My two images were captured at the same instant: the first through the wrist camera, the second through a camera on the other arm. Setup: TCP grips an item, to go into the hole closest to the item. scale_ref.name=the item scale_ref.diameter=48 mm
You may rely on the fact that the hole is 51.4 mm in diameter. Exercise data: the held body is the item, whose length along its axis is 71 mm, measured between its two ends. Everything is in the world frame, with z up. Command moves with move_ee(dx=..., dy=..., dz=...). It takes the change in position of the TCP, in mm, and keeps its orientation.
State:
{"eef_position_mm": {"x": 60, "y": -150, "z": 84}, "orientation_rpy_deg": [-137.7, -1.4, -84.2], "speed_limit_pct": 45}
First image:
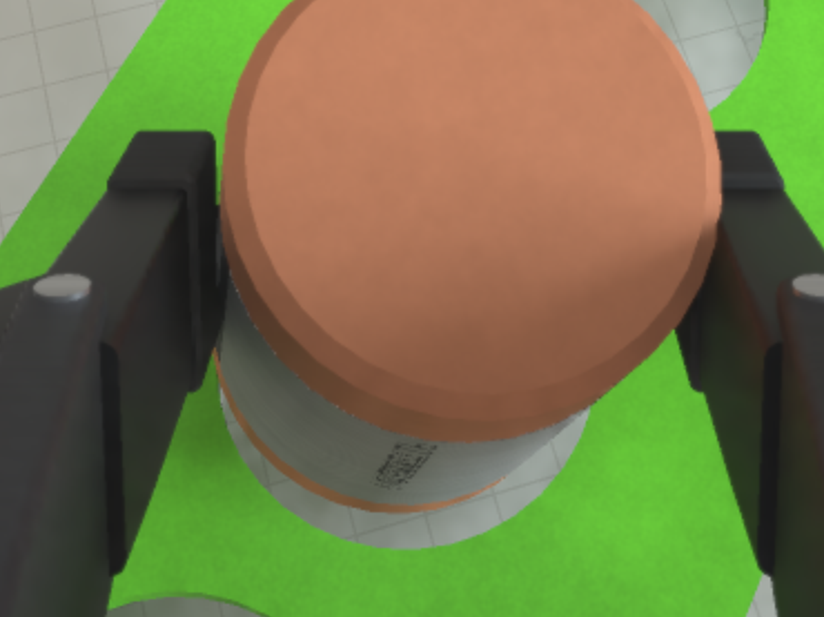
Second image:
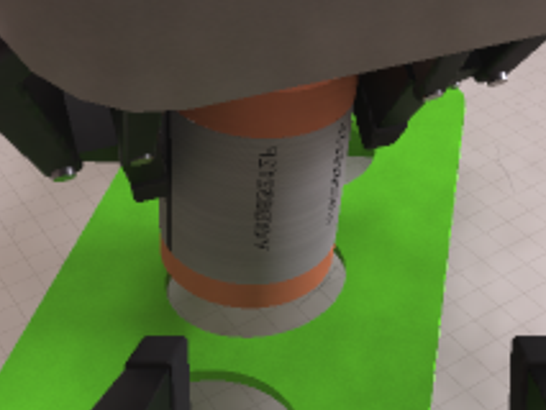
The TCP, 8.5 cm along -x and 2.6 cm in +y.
move_ee(dx=-85, dy=26, dz=0)
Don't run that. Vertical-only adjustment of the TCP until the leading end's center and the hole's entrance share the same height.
move_ee(dx=0, dy=0, dz=-8)
